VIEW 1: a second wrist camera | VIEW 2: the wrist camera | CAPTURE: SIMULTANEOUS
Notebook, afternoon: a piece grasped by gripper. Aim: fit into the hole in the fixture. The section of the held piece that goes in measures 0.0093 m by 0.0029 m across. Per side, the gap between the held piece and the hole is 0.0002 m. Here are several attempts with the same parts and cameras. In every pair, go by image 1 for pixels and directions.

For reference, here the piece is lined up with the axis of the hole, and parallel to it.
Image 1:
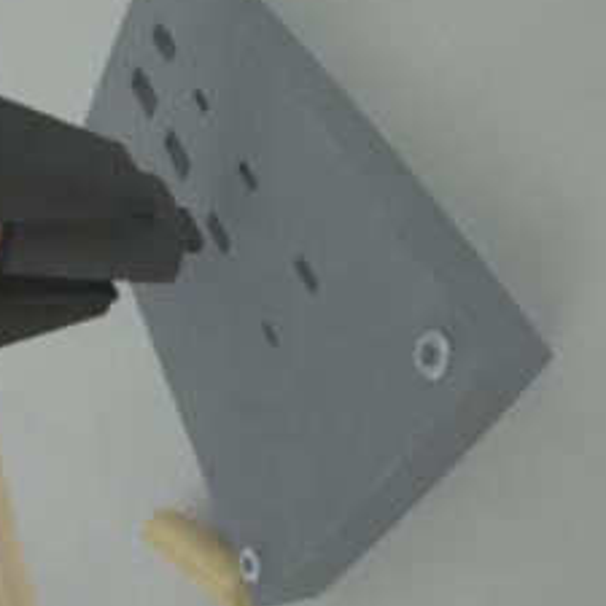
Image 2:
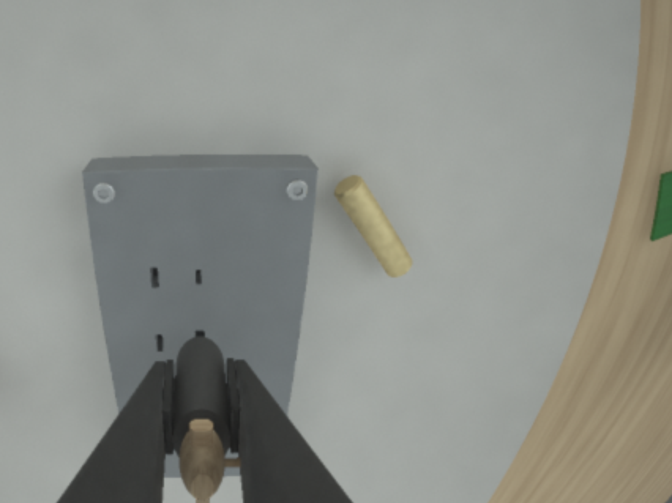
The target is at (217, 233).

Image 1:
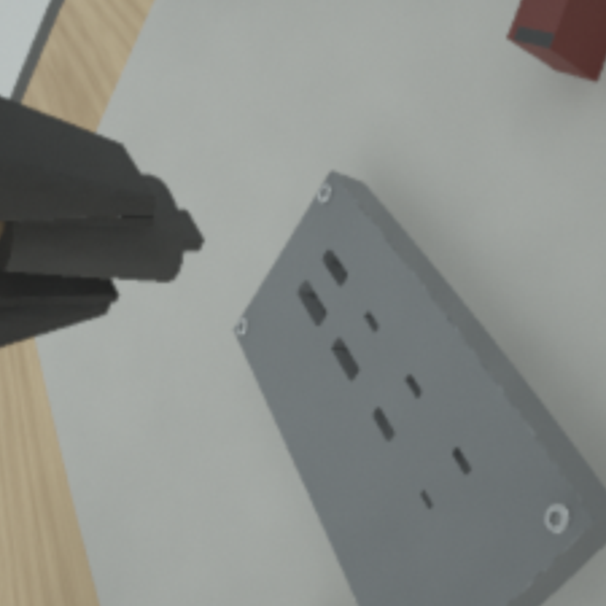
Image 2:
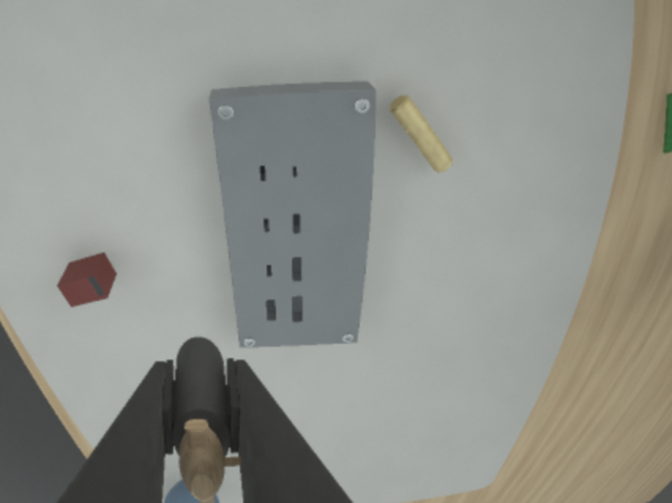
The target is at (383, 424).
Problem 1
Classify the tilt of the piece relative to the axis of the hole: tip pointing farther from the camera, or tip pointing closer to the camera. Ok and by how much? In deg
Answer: farther, 2°

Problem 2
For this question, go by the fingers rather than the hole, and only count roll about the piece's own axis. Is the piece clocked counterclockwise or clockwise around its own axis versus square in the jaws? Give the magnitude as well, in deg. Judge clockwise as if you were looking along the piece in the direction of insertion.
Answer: counterclockwise, 4°

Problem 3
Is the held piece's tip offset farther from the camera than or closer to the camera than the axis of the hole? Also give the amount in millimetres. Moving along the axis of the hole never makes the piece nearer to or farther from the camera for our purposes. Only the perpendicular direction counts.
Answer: closer, 17.4 mm

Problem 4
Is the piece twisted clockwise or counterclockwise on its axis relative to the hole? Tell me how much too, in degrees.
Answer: clockwise, 3°

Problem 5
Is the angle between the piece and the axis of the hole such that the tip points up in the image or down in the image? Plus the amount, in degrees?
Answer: up, 10°
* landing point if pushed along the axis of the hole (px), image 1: (465, 313)

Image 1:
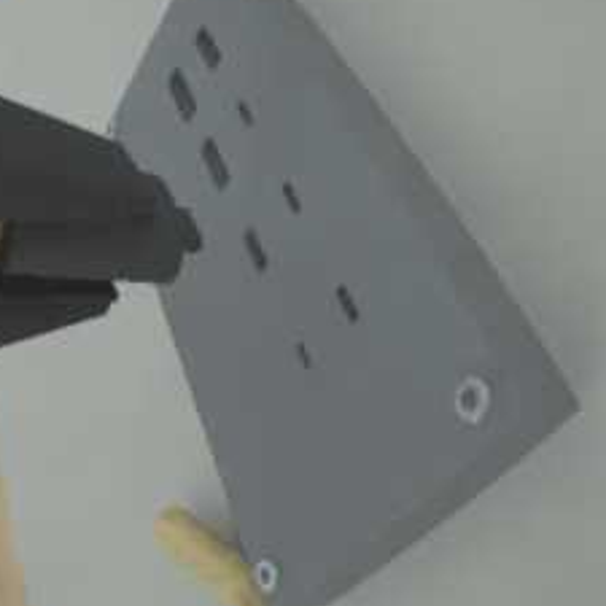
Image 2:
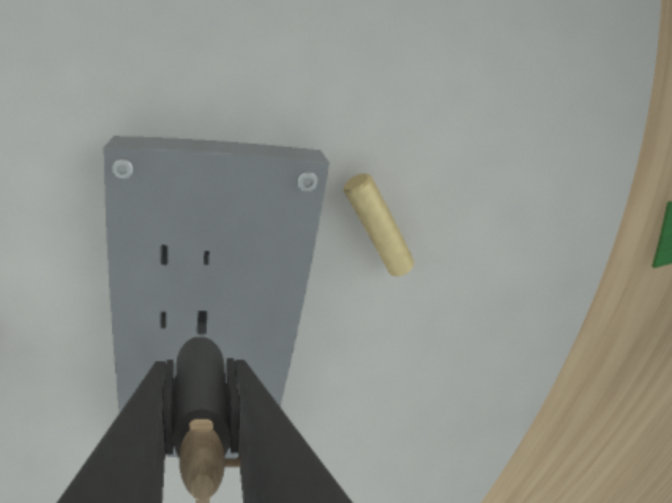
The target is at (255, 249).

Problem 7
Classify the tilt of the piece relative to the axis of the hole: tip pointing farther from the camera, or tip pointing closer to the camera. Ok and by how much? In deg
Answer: closer, 2°

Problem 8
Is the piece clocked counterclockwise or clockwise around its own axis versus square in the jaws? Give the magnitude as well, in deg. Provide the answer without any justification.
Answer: 0°

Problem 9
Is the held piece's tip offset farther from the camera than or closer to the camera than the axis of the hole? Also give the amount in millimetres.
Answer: farther, 1.8 mm

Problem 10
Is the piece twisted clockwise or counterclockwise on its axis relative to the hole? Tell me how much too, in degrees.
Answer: counterclockwise, 4°

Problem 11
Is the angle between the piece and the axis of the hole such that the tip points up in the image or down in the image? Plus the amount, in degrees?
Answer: up, 3°
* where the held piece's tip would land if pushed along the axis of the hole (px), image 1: (250, 240)

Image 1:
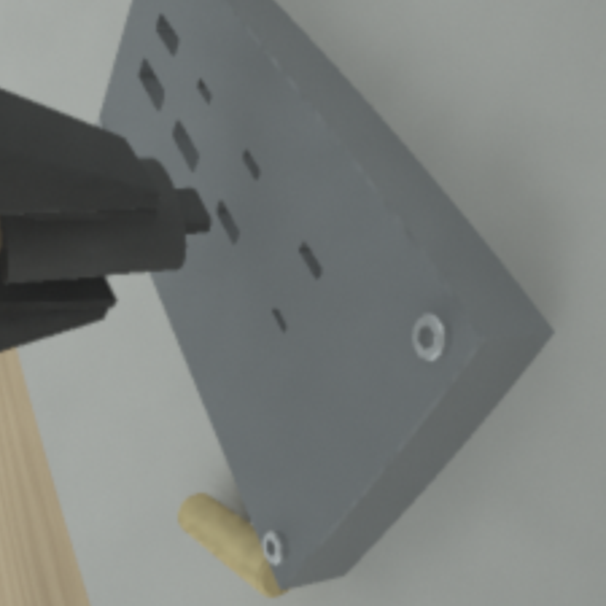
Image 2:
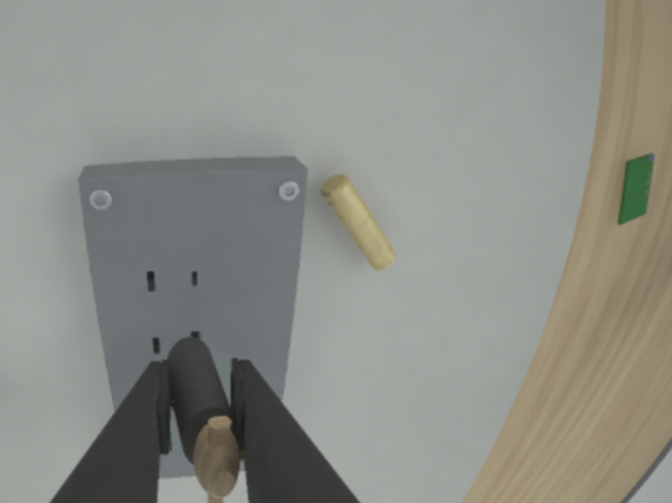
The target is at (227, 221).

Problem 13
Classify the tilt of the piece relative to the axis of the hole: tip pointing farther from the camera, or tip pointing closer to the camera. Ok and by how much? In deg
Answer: closer, 4°

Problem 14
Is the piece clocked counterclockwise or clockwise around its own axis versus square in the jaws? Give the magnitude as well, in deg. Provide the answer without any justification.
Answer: 0°

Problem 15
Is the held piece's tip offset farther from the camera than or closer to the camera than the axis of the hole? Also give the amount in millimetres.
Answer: closer, 3.8 mm

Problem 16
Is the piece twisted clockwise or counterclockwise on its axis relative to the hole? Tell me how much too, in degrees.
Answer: 0°

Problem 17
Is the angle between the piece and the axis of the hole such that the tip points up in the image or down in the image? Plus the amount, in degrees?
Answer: up, 5°
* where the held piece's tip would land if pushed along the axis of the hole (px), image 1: (238, 211)
